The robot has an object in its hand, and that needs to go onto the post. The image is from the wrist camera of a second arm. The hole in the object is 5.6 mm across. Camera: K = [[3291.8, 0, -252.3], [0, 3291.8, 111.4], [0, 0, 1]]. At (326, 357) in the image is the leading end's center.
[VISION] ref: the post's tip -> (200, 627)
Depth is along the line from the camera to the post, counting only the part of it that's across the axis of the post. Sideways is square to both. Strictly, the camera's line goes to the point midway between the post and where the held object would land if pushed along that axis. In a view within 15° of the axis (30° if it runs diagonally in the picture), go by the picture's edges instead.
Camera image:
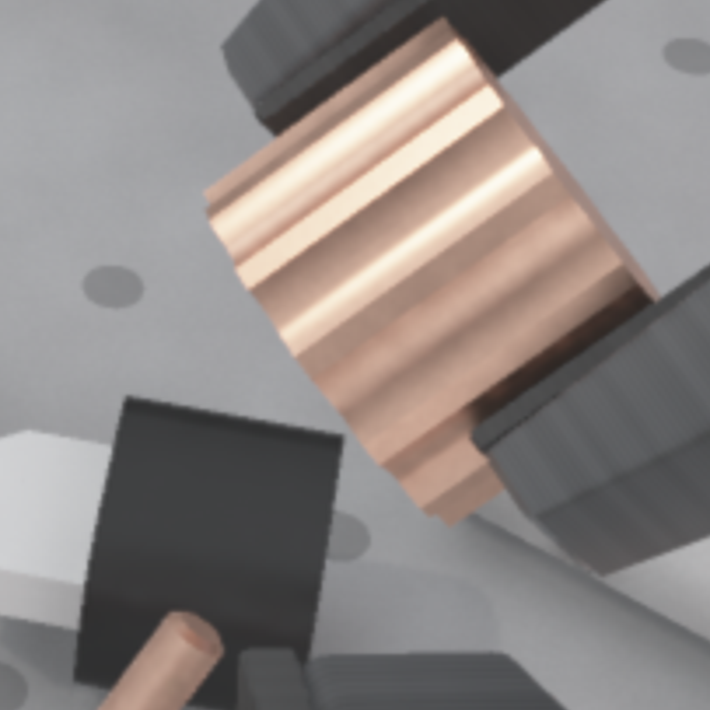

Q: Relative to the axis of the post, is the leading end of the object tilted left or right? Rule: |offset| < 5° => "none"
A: left

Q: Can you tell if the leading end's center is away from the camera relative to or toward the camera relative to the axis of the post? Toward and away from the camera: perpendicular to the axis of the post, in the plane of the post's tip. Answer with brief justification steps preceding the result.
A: Leading end at (326, 357), post at (200, 627)
Gap along the axis ≈ 26.1 mm
Pushed straight on, it lands at (137, 614)
Its miss has a component of 27.5 px toward the camera
Scale that way ≈ 4.17 px/mm
Offset = 27.5 / 4.17 = 6.6 mm
Answer: toward
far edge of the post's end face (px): (204, 621)
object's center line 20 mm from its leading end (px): (541, 204)
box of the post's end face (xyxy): [180, 611, 219, 643]
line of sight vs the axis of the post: 71°
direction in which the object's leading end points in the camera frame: [-0.77, 0.60, 0.21]
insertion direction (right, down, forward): [-0.53, 0.80, 0.28]
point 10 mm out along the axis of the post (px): (270, 533)
